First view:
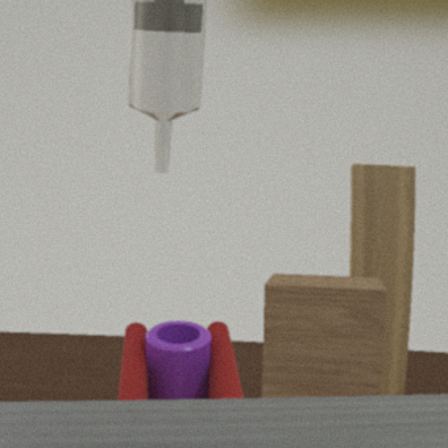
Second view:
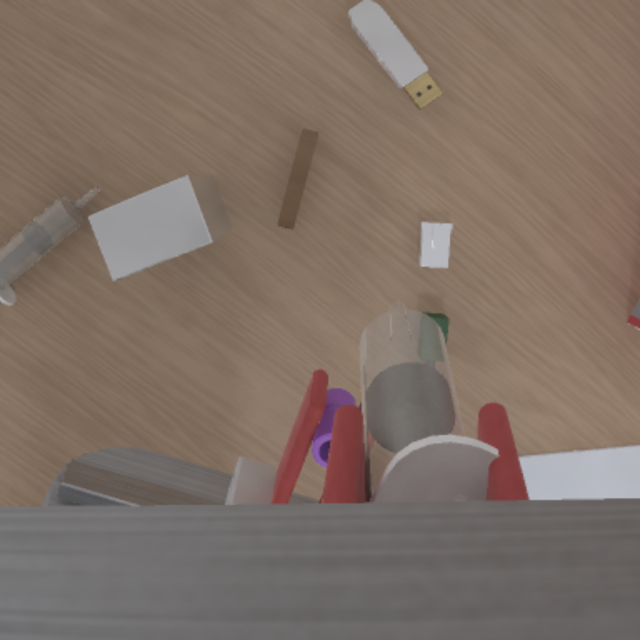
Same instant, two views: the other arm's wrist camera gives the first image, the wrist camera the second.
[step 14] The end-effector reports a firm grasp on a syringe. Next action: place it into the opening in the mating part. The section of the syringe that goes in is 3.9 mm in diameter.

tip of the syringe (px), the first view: x=161, y=171
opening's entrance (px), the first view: x=178, y=333
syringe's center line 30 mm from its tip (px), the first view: x=167, y=36
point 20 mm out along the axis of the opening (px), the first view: x=177, y=213
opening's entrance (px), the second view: x=333, y=452
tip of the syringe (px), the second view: x=397, y=307
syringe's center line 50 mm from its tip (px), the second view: x=418, y=472
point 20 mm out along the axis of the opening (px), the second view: x=330, y=503
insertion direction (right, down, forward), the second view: [-0.02, -0.59, 0.81]
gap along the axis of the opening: 16 mm
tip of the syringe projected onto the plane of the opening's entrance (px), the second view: x=395, y=277
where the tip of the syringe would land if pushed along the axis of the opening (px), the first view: x=162, y=240

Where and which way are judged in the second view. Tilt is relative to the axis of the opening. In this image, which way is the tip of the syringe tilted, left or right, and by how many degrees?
Left, 2 degrees

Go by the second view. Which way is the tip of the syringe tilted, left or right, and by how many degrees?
Left, 2 degrees

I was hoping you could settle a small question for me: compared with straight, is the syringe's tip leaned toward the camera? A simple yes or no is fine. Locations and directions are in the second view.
Yes

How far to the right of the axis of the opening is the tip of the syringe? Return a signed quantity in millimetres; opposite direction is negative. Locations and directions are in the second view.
13

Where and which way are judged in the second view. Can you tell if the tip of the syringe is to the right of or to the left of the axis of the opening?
right

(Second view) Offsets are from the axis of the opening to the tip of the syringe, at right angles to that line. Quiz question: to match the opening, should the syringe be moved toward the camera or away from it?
Away from it

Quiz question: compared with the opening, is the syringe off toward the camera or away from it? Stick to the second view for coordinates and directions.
Toward it

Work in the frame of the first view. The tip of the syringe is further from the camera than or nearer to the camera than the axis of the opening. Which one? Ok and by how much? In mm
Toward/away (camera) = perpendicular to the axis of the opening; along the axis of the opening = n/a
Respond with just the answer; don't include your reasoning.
further, 47 mm

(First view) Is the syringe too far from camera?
Yes
